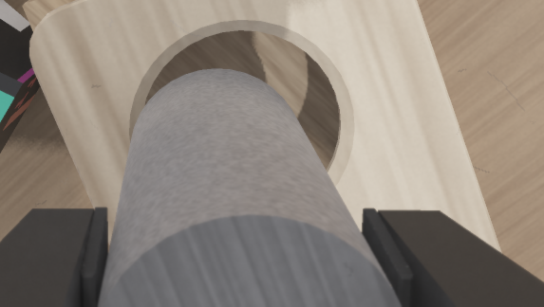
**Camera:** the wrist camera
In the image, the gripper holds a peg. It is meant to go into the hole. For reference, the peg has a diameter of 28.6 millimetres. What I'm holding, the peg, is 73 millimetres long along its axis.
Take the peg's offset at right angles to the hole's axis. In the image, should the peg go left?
No

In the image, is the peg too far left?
Yes

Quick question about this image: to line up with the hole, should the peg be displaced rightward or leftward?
It should be displaced rightward.

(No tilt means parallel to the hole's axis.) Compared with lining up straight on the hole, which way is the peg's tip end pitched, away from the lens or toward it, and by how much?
Away from the lens, 2.5°

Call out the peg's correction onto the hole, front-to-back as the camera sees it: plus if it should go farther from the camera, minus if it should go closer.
-2.5 mm

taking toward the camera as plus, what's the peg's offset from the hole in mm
-2.5 mm
